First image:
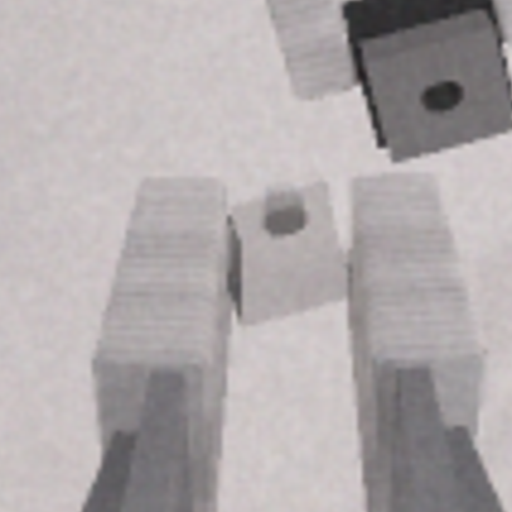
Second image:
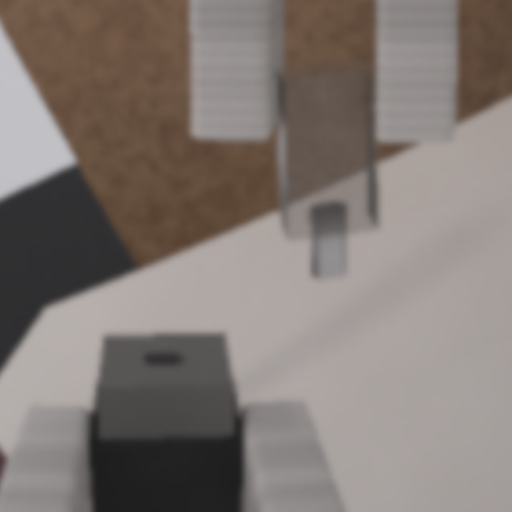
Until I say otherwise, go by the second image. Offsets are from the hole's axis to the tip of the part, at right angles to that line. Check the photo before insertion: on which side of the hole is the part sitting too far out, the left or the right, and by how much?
The right, 22.5 mm
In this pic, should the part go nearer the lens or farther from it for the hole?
Nearer
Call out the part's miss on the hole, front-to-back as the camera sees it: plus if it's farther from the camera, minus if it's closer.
+5.3 mm
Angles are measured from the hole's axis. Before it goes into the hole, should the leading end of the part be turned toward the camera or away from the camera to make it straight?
toward
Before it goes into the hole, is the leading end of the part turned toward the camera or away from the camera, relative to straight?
away
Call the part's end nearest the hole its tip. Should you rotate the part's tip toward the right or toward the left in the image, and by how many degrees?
Toward the left, 2.6°
